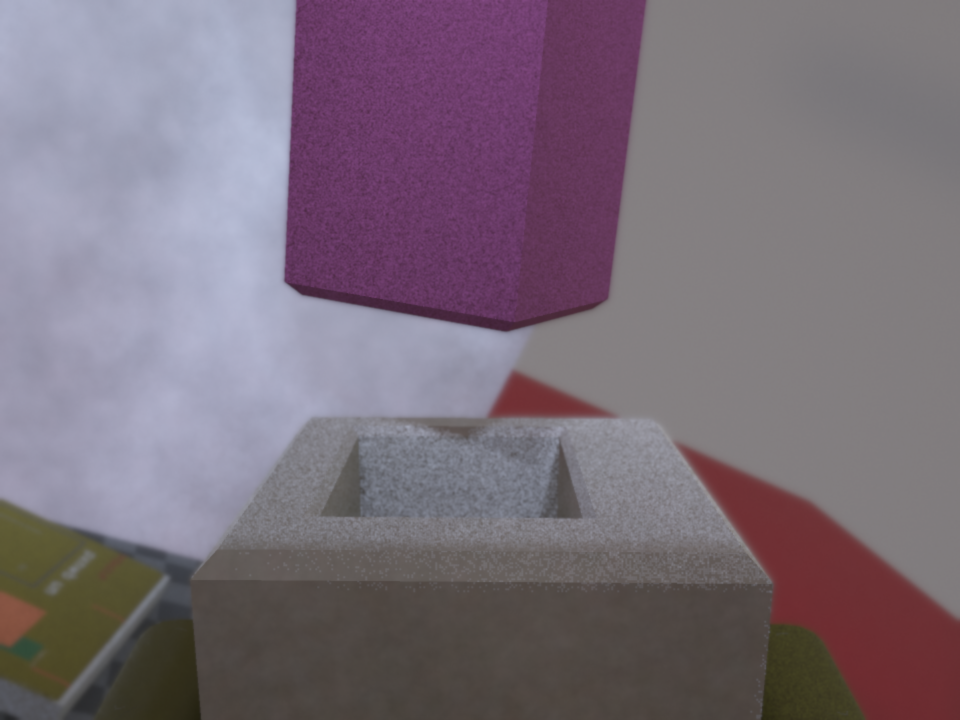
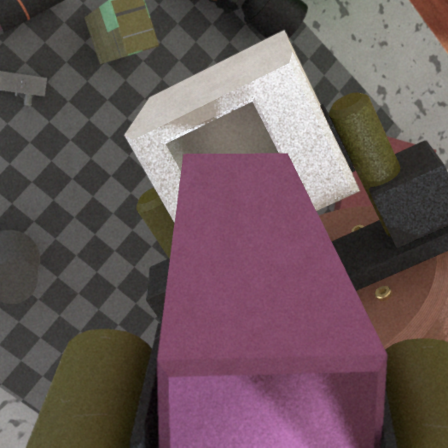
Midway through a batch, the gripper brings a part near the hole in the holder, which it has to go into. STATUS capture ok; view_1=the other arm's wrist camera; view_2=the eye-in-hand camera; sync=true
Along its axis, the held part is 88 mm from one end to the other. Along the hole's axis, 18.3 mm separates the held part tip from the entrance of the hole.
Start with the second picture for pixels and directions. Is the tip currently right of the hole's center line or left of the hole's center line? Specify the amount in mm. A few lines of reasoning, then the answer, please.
Tip at [235, 201], hole at [230, 165]
Gap along the axis ≈ 18.3 mm
Pushed straight in, it lands at [236, 175]
Its miss has a component of 7.1 px right
Scale that way ≈ 3.86 px/mm
Offset = 7.1 / 3.86 = 1.8 mm
So: Right, 1.8 mm
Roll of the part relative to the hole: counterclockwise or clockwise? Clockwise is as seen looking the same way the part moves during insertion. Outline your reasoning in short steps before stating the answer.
Across its tip, its midline runs from [189, 202] to [280, 201]
Matched to the hole, that would run from [194, 222] to [276, 181]
So it's rolled about 27° clockwise
So: Clockwise
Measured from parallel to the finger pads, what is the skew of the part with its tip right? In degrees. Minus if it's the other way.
-6
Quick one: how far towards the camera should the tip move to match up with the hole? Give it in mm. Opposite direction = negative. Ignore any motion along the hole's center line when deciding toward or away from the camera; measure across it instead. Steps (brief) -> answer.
The second picture: tip at [235, 201], hole at [230, 165]
The first picture: tip at [456, 303], hole at [455, 464]
Let g be the gap along the axis, d the offset away from the second picture's camera, and s the offset to the right in the second picture
s ≈ 1.8 mm
In the second picture it looks 8.2 mm out along the axis: 0.32 g + 0.95 d - 0.02 s = 8.2
In the first picture it looks 16.0 mm out along the axis: 0.93 g - 0.3 d - 0.2 s = 16.0
Solving: g = 18.4 mm, d = 2.5 mm
So: 2.5
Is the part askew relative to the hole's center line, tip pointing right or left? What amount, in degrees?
Left, 4 deg
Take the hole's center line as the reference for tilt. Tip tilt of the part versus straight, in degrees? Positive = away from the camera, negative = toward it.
+4°
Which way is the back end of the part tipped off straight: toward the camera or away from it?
The back end is tipped toward the camera.
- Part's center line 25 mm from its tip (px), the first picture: [479, 39]
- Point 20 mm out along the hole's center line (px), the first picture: [454, 282]
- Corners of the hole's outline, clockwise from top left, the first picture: [358, 428], [559, 429], [584, 513], [316, 512]
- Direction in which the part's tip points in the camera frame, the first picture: [-0.09, 0.98, 0.20]
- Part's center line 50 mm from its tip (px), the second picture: [249, 299]
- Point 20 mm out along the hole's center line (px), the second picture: [227, 193]
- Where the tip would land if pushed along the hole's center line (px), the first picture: [456, 475]
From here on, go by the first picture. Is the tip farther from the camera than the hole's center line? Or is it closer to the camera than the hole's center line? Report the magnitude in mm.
Closer, 3.1 mm
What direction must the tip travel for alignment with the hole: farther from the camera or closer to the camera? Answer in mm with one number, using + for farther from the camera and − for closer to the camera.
3.1
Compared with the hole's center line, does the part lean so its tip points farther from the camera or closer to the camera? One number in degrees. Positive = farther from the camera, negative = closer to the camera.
-1
